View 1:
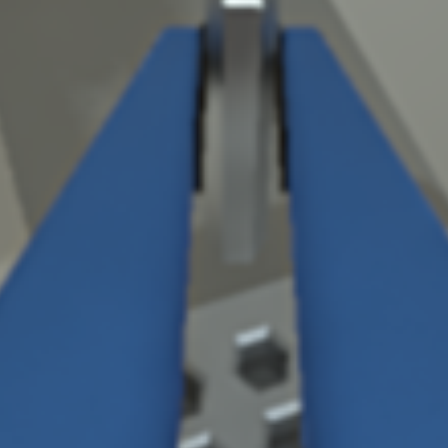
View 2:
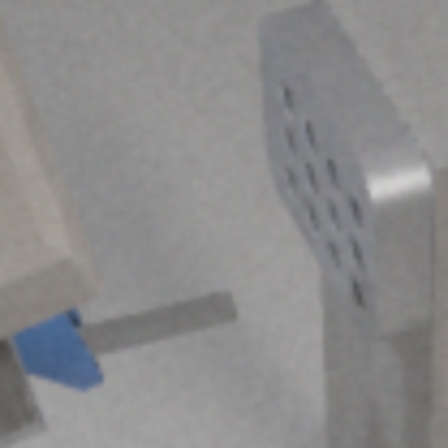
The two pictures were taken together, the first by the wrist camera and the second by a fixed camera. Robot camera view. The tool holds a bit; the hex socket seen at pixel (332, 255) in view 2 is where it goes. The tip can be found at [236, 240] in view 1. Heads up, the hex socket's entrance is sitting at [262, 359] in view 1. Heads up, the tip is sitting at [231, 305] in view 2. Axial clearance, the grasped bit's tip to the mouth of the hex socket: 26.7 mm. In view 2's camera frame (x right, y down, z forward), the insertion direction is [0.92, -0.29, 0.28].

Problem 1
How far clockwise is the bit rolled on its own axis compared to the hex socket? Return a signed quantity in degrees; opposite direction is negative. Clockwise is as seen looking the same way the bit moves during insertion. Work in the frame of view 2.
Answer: +20

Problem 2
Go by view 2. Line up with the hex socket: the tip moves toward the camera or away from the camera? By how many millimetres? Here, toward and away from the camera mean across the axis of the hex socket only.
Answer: 1 mm toward

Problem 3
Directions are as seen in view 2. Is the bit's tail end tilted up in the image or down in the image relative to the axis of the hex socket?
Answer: up

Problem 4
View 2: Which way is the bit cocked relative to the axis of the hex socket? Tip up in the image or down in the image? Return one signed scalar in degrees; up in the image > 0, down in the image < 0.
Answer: -2

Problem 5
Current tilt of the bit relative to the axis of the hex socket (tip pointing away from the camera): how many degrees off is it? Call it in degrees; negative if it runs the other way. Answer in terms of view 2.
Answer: +2
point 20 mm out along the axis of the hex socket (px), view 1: [264, 284]
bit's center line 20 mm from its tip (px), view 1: [238, 156]
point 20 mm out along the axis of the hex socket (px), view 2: [253, 277]
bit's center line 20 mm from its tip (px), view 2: [150, 325]
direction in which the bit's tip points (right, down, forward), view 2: [0.91, -0.26, 0.32]
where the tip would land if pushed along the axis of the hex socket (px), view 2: [337, 274]
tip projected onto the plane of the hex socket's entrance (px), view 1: [236, 342]
